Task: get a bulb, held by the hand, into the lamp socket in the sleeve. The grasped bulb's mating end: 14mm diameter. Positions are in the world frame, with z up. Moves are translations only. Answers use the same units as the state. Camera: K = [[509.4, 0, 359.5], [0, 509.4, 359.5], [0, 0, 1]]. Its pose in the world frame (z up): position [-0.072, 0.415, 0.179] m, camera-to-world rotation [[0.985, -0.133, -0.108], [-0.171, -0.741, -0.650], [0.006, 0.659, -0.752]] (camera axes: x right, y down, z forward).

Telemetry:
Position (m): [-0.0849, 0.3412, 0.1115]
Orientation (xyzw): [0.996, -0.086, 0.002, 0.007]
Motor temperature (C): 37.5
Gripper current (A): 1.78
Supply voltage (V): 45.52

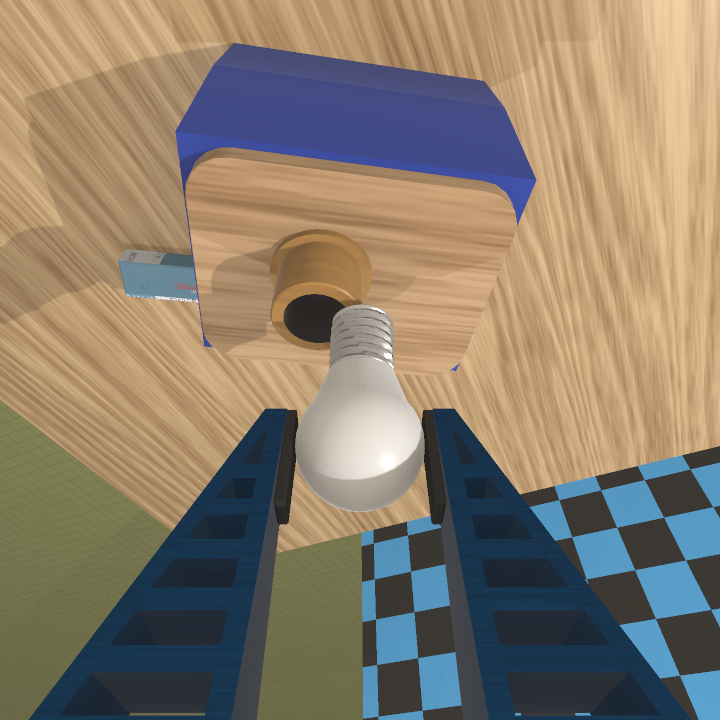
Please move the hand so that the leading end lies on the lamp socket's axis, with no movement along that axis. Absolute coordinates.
[-0.0950, 0.3427, 0.1113]
